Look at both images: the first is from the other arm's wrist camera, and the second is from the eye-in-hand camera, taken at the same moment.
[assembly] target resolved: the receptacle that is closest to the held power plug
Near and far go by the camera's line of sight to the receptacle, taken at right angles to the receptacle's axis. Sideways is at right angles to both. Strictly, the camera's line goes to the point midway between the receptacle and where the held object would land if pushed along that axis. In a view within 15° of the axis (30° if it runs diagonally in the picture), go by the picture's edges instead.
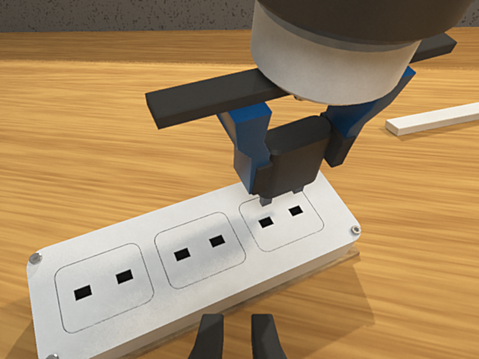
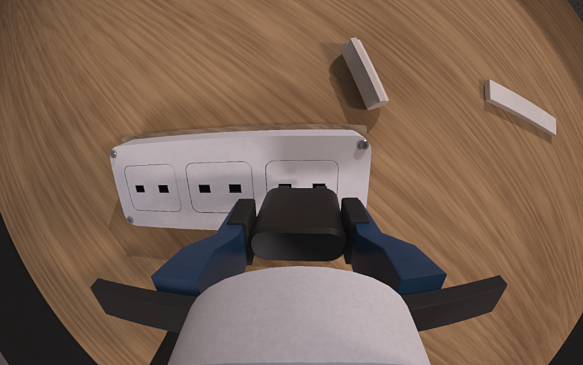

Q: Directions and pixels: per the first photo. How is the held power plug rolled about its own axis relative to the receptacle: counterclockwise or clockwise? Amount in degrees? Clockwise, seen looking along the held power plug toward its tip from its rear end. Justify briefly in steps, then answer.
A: Across its tip, its midline runs from (260, 204) to (301, 188)
Matched to the receptacle, that would run from (260, 204) to (301, 188)
So it's rolled about 0°
Answer: 0 degrees
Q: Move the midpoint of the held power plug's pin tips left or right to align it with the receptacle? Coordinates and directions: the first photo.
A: Right
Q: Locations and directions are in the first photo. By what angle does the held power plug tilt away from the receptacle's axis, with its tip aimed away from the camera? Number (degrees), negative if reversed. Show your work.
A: If it were straight, the held power plug would be seen about 35° from end-on
It's seen about 33° from end-on
Its rear end leans 35 - 33 = 2° closer to the camera, so its tip points farther from the camera
Answer: 2
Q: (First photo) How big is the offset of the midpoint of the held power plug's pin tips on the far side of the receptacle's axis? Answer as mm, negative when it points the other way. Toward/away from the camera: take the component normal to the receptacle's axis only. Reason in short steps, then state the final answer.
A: The first photo: tip at (281, 196), receptacle at (281, 216)
The second photo: tip at (302, 188), receptacle at (302, 187)
Let g be the gap along the axis, d the offset away from the first photo's camera, and s the offset to the right in the first photo
s ≈ -3.9 mm
In the first photo it looks 11.3 mm out along the axis: 0.54 g + 0.84 d + 0.01 s = 11.3
In the second photo it looks 0.5 mm out along the axis: 0.39 g - 0.62 d + 0.68 s = 0.5
Solving: g = 14.6 mm, d = 4.1 mm
Answer: 4.1
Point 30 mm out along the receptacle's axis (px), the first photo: (290, 189)
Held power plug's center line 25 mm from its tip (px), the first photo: (287, 172)
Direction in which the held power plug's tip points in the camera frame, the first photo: [-0.03, 0.56, 0.83]
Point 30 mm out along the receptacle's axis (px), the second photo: (303, 209)
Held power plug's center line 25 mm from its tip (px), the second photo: (300, 208)
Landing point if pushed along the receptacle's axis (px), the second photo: (302, 179)
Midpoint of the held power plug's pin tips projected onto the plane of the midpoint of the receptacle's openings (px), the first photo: (277, 209)
